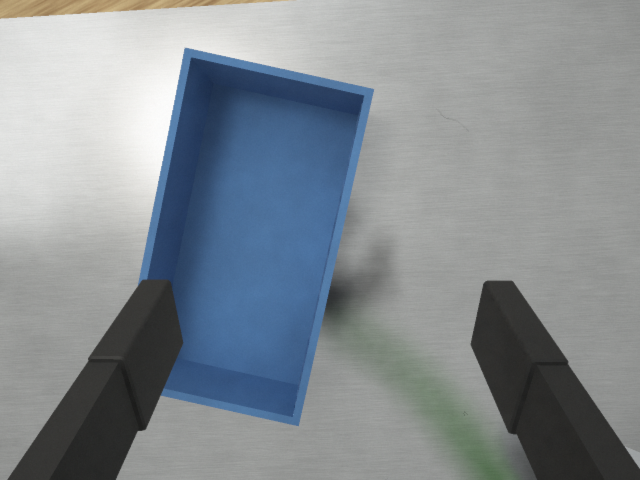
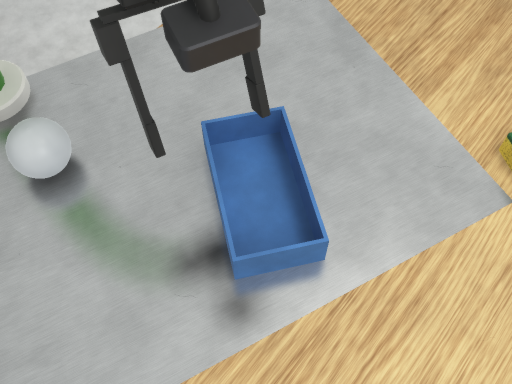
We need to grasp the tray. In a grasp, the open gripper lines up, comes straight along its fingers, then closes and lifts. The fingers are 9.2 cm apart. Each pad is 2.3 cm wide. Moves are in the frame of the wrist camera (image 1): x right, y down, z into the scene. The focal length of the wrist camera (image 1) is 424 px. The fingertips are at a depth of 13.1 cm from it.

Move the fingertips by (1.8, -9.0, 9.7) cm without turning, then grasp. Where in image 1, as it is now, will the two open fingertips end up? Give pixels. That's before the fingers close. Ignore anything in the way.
(271, 115) and (443, 115)

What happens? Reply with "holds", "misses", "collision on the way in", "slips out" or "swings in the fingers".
holds

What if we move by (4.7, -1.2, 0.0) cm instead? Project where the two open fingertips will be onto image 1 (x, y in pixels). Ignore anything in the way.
(328, 274) and (628, 275)

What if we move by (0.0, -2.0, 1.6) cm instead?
(193, 248) and (459, 249)
